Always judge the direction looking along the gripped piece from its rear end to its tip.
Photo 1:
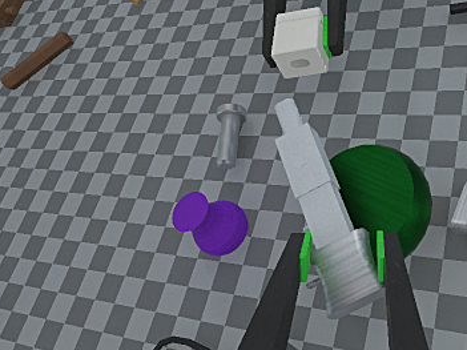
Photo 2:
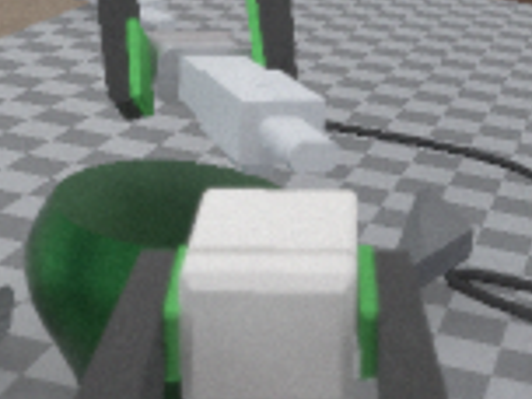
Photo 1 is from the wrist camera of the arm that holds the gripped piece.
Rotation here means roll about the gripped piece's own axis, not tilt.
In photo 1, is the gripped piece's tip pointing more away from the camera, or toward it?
Away
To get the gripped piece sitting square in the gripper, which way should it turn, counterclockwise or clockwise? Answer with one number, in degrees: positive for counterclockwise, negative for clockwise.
-18.4
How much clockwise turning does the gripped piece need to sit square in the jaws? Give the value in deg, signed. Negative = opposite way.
18.4
